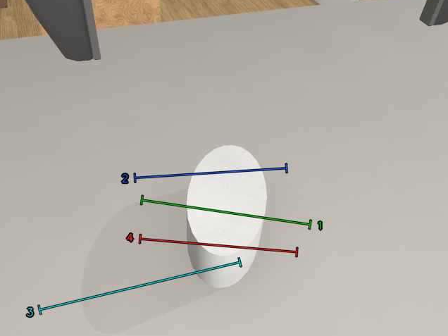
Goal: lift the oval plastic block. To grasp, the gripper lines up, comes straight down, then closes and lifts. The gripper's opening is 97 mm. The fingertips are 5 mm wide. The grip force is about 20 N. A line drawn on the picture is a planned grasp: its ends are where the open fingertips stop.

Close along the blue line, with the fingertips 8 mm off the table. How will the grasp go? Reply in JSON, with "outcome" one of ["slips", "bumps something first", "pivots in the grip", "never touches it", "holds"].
{"outcome": "slips"}
